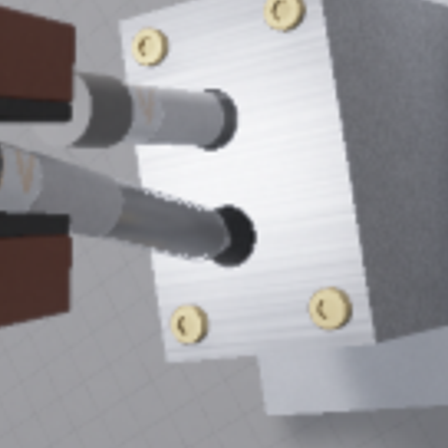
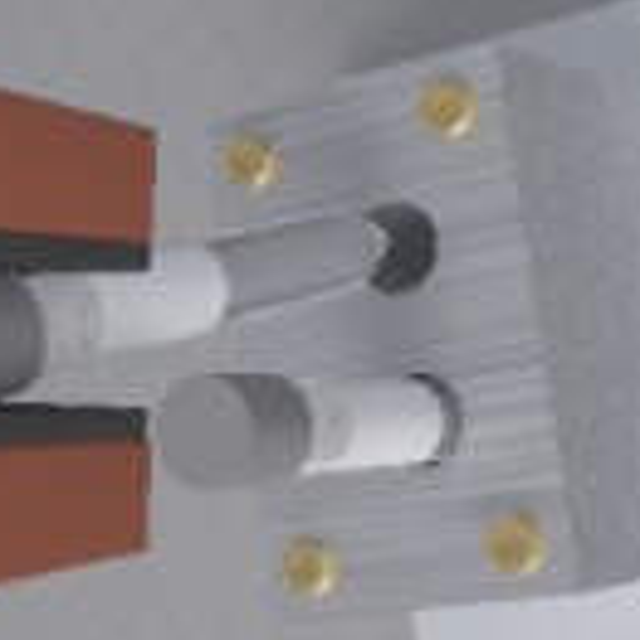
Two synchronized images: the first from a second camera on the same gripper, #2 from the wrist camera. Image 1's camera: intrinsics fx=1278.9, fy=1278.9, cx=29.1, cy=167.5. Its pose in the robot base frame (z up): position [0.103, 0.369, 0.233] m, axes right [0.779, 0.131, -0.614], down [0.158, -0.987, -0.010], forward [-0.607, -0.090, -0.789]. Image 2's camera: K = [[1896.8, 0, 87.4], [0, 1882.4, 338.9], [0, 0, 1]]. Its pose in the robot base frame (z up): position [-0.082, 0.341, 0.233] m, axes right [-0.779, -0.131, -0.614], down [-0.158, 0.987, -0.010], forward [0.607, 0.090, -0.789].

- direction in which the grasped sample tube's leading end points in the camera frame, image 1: [0.60, 0.18, 0.78]
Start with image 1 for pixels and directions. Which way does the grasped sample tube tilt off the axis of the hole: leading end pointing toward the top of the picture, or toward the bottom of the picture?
down
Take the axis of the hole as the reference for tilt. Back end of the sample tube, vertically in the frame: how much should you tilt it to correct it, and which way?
10°, down
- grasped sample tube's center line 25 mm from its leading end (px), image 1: (133, 215)
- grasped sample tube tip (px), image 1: (224, 241)
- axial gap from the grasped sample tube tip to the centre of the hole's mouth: 0.21 cm
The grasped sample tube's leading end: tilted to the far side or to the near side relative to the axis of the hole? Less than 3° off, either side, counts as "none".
none
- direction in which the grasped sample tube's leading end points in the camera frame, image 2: [0.61, -0.16, 0.78]
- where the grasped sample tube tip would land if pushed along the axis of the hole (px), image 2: (389, 241)
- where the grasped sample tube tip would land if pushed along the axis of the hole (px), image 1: (231, 240)
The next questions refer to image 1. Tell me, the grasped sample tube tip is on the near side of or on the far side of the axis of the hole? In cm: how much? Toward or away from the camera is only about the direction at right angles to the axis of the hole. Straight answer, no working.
0.06 cm to the near side
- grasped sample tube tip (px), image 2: (379, 240)
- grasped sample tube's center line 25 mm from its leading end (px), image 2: (243, 273)
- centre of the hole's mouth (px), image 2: (395, 247)
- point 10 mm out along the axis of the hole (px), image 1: (194, 238)
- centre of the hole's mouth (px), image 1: (228, 236)
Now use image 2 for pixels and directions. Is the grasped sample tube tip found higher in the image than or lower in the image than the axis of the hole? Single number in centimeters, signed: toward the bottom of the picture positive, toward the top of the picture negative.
-0.06
